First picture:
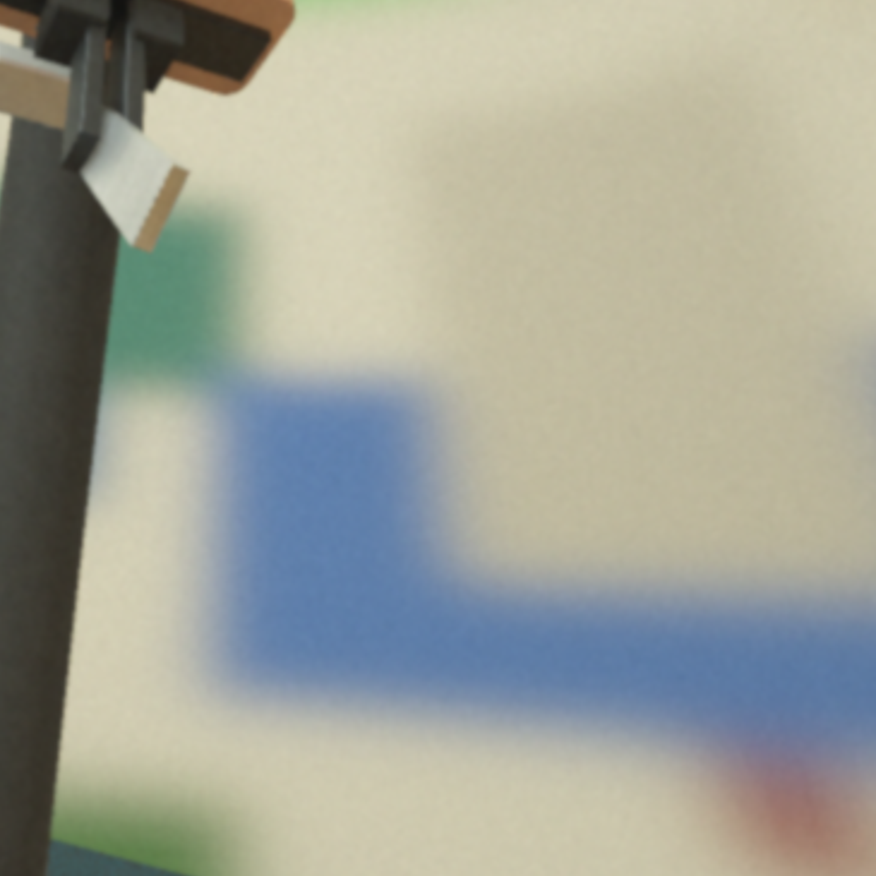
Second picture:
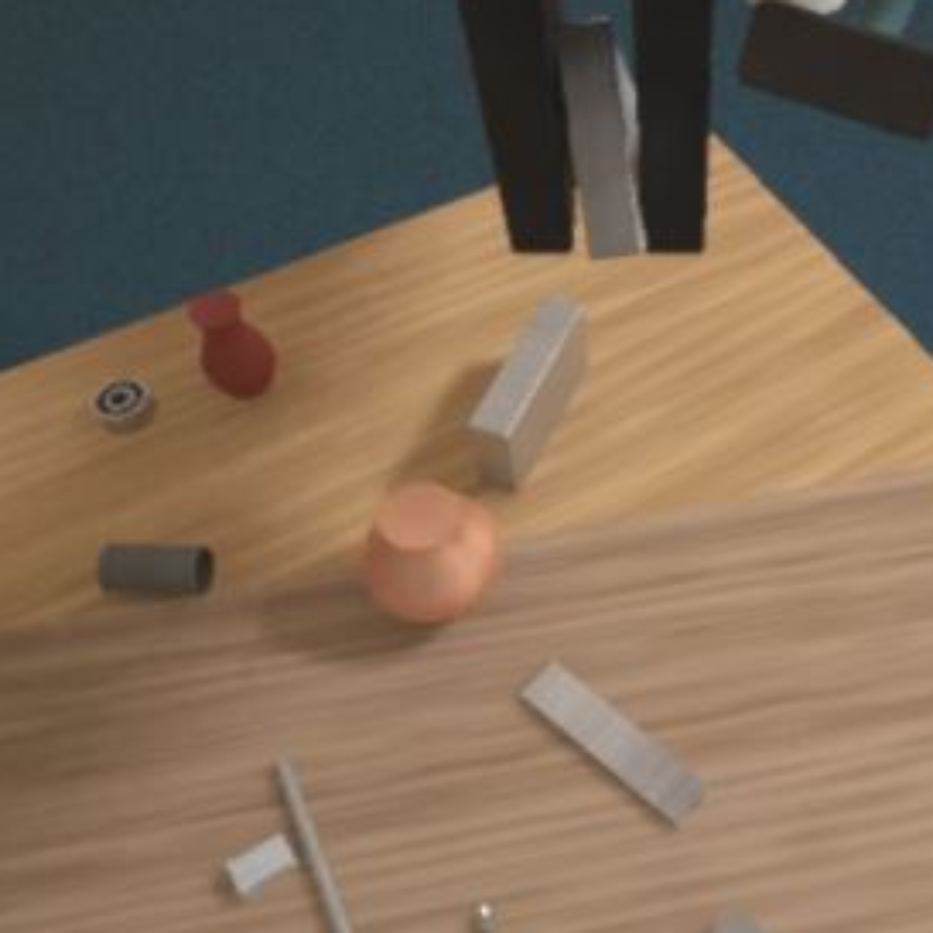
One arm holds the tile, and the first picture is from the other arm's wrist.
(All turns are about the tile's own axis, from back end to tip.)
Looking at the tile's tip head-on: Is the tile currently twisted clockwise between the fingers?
yes
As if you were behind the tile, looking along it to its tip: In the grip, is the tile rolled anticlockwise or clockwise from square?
anticlockwise
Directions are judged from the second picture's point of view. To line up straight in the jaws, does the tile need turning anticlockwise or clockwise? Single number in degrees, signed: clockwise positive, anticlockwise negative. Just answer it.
8
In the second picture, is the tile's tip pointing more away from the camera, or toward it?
away
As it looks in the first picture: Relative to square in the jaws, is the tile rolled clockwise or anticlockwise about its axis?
clockwise
